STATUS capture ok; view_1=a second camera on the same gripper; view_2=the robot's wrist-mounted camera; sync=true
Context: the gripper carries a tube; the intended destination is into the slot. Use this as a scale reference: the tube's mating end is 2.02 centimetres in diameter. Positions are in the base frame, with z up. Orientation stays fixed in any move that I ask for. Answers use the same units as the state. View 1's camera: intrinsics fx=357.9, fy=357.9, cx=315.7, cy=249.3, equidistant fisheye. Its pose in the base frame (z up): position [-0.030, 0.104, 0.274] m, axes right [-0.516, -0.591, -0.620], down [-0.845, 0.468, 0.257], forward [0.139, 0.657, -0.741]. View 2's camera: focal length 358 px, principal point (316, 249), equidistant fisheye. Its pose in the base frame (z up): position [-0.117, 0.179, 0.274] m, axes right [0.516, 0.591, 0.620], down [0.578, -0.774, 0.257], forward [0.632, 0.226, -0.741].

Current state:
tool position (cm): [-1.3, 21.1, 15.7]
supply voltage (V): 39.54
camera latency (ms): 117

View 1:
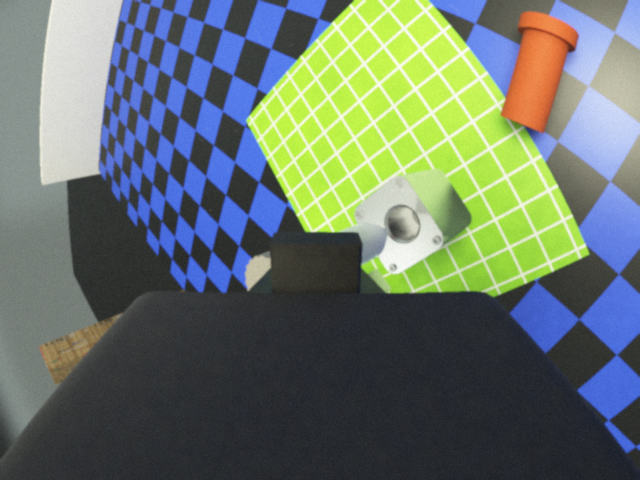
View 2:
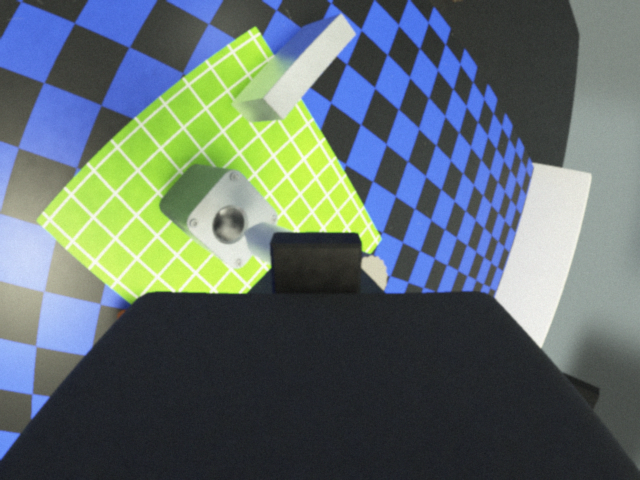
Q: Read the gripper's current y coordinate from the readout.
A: 21.1
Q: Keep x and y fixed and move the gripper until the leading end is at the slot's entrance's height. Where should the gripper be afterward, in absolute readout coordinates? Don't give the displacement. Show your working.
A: Now at [-1.3, 21.1, 15.7]
Move by [0.0, 0.0, -2.3]
x: -1.3 + 0.0 = -1.3
y: 21.1 + 0.0 = 21.1
z: 15.7 - 2.3 = 13.4
=> [-1.3, 21.1, 13.4]
